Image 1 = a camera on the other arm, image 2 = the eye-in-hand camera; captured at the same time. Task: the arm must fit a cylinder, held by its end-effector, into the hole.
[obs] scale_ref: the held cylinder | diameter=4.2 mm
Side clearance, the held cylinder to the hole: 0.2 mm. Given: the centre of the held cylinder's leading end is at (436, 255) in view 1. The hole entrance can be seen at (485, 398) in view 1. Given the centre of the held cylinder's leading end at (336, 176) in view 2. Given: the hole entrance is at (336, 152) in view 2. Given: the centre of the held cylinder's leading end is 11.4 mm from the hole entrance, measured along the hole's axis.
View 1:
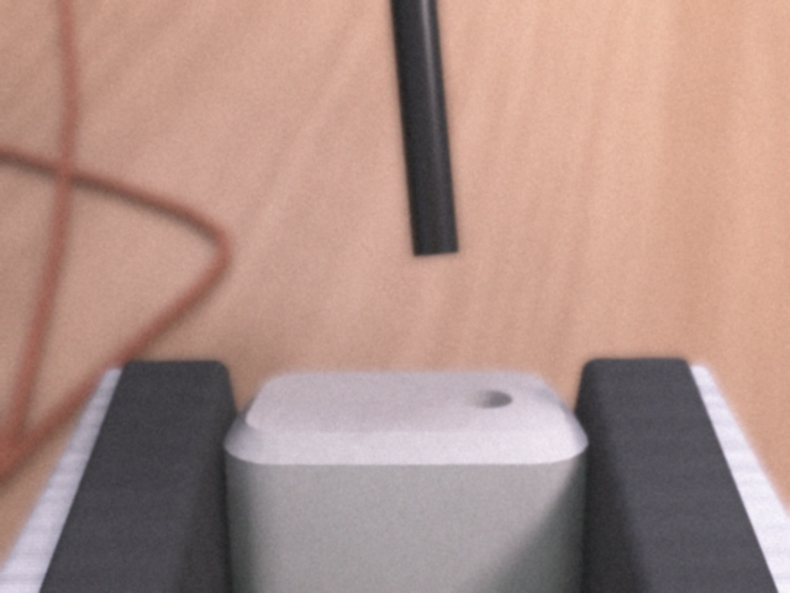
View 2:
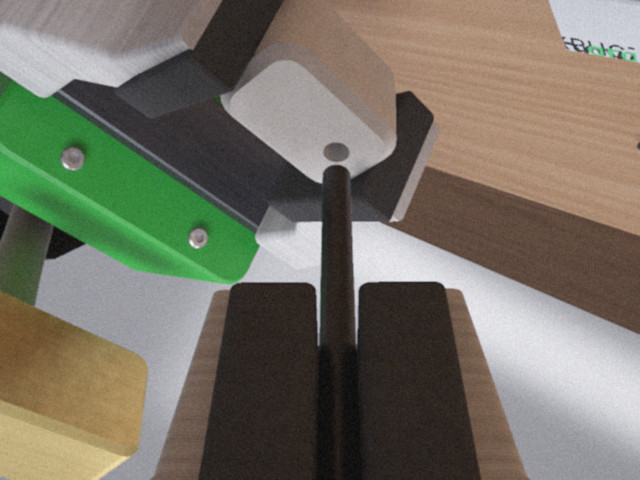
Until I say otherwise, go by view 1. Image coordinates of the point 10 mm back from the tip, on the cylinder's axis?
(425, 138)
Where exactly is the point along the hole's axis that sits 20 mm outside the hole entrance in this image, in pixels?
(489, 155)
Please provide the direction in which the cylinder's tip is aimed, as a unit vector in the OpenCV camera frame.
[0.09, 0.99, 0.06]
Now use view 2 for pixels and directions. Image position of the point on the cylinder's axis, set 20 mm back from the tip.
(337, 269)
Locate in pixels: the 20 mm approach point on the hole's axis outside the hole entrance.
(329, 245)
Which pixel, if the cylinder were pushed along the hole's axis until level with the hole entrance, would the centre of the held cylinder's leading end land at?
(339, 125)
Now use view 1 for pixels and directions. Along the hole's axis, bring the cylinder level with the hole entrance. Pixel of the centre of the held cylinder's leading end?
(435, 382)
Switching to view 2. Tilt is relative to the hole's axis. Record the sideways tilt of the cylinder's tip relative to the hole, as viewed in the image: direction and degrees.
Left, 3°
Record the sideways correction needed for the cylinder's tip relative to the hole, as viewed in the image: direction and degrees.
Right, 3°
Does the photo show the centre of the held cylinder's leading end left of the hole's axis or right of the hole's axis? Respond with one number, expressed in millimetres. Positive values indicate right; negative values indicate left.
0.3
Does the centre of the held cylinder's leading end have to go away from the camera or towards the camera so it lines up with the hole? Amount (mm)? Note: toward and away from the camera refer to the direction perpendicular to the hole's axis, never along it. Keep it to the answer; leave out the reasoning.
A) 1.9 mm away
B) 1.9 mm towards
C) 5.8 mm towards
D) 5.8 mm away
D
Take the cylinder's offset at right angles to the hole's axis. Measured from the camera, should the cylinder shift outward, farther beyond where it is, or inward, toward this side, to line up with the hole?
Outward
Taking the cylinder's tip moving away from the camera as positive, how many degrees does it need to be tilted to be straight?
-10°
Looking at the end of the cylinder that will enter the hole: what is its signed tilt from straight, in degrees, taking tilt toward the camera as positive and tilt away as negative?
-10°
